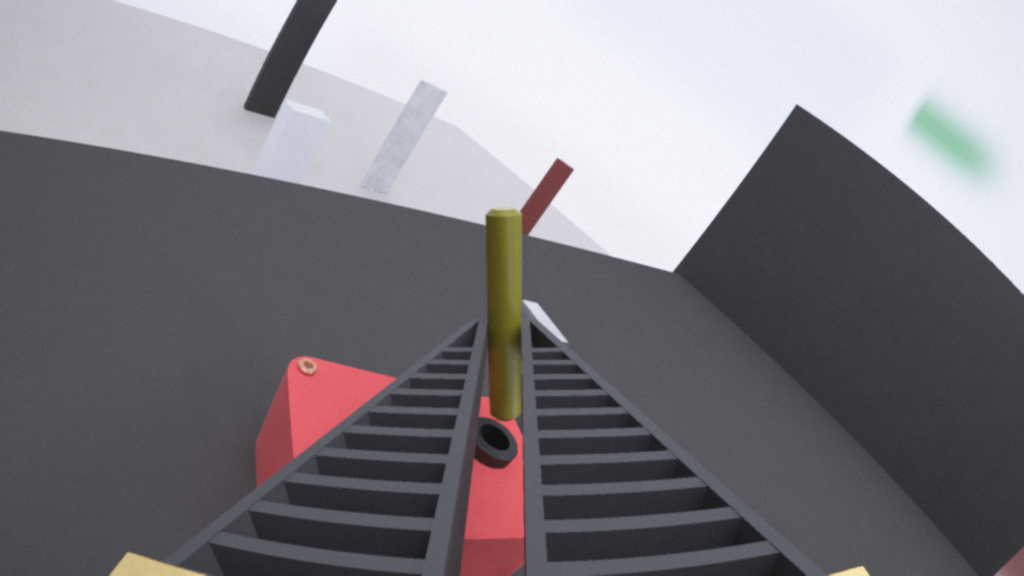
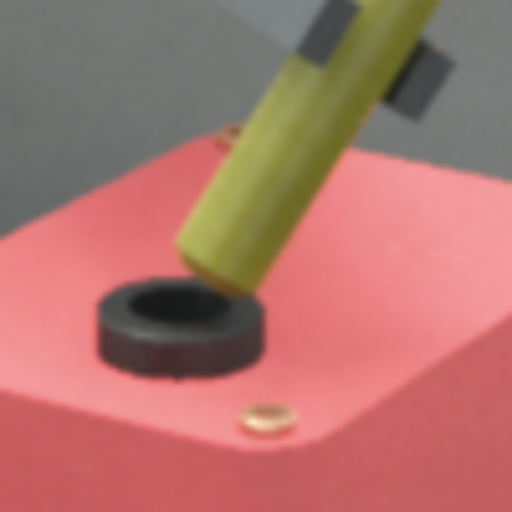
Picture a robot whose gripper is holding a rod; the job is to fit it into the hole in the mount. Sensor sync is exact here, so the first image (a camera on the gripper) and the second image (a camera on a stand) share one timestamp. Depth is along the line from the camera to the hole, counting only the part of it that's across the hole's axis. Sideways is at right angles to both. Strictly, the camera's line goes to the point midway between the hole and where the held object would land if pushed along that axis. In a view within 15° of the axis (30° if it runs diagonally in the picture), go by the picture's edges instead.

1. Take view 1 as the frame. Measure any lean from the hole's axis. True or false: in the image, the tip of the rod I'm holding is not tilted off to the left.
True
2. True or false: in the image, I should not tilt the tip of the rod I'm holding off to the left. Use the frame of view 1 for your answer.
False
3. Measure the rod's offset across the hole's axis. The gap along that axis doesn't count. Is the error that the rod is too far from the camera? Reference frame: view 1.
Yes
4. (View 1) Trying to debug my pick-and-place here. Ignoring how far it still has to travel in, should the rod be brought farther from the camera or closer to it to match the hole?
Closer
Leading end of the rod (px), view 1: (505, 415)
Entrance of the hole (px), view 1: (495, 437)
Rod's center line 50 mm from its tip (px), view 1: (503, 254)
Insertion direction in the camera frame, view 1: [-0.55, 0.77, 0.33]
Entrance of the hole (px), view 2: (179, 305)
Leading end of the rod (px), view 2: (207, 280)
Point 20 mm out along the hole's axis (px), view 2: (180, 112)
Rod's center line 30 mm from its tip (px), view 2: (373, 16)
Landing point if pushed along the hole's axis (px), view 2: (207, 324)
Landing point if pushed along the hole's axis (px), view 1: (497, 425)
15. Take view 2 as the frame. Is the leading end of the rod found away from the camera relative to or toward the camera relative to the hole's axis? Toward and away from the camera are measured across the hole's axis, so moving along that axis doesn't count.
Toward
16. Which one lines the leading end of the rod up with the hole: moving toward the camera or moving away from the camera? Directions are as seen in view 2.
Away
